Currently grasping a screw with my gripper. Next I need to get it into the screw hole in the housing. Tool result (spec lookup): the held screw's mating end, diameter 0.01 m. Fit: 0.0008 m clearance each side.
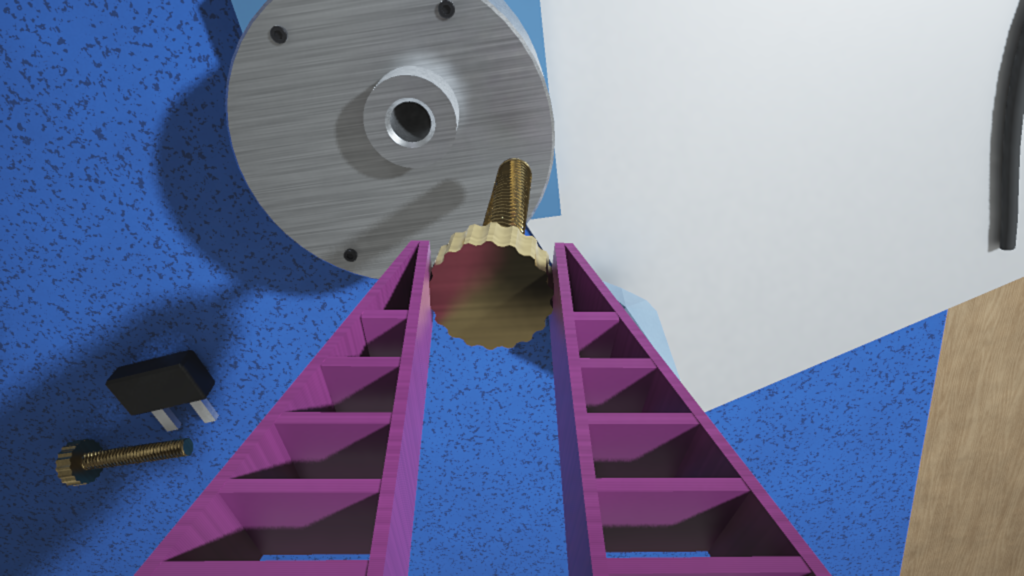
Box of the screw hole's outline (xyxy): [389, 102, 430, 143]
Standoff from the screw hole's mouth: 0.009 m
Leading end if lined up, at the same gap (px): x=406, y=132
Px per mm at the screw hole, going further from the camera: 3.5
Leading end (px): x=514, y=174
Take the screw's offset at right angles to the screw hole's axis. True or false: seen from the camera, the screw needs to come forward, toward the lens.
True
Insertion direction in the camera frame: [-0.03, -0.53, 0.85]
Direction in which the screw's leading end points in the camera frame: [0.07, -0.53, 0.85]
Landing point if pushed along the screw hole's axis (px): x=514, y=163
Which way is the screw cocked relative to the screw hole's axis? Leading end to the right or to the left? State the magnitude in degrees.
Right, 6 deg
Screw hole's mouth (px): x=410, y=123
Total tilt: 6 deg
